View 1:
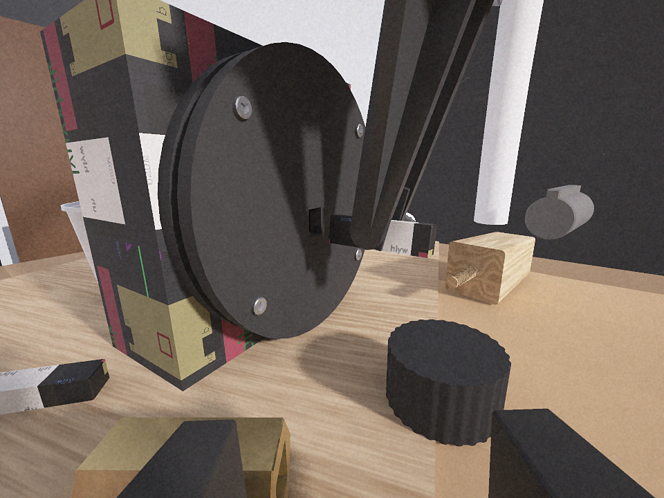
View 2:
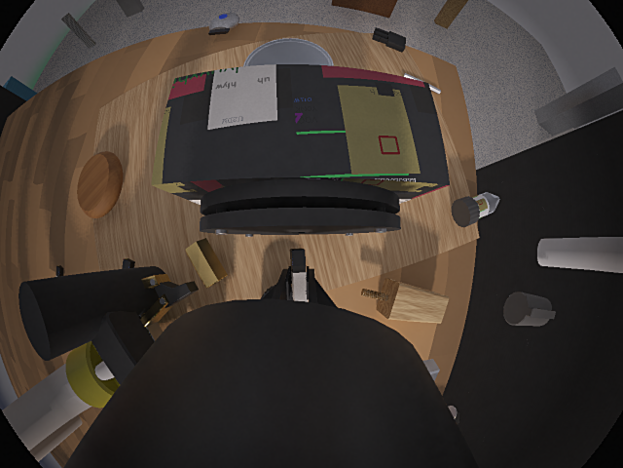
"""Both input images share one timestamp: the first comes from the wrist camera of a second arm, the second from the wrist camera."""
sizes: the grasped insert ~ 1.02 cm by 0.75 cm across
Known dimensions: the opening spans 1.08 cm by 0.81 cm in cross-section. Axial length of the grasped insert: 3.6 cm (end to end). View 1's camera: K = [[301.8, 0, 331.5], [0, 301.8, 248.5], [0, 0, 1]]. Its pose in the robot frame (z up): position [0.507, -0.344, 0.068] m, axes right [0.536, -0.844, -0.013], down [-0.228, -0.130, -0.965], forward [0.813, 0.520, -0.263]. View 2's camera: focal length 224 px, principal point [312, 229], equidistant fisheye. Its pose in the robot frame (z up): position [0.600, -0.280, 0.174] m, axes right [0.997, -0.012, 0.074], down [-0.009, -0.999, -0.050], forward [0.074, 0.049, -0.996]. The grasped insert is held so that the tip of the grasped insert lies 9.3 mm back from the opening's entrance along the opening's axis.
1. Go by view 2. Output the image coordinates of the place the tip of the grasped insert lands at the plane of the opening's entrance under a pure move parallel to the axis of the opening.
[296, 232]
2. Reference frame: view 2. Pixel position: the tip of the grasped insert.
[297, 248]
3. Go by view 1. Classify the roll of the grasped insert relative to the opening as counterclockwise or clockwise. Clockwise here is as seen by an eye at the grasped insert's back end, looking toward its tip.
clockwise
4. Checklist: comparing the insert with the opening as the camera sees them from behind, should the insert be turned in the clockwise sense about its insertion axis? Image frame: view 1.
No
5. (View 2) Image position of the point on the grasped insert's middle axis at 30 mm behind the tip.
[300, 299]
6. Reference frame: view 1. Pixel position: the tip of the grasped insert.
[334, 228]
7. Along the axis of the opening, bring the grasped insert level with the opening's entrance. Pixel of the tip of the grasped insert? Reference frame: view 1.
[313, 226]
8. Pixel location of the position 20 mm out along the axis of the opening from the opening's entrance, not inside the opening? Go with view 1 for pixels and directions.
[360, 226]
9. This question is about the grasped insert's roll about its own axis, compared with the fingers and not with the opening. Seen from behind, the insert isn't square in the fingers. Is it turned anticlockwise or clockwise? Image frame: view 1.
clockwise
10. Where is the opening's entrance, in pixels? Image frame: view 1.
[315, 222]
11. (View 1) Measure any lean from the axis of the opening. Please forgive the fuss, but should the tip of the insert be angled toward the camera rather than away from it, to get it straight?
No
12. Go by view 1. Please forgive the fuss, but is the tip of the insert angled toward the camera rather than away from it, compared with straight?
Yes
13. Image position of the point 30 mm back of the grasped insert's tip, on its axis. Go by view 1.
[414, 238]
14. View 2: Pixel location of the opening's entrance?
[298, 232]
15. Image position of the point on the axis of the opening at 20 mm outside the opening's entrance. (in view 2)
[299, 267]
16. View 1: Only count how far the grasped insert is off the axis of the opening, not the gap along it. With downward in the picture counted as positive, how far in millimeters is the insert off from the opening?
+1.6 mm
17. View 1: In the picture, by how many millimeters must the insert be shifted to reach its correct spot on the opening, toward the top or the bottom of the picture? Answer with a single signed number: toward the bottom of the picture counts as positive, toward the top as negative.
-1.6 mm
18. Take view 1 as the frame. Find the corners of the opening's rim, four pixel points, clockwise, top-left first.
[308, 209], [320, 207], [321, 233], [309, 237]
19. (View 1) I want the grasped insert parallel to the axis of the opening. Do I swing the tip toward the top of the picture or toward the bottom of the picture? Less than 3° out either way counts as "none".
none
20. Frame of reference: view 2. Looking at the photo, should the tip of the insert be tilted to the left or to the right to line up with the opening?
To the right.
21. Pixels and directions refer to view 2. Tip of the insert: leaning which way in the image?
Left
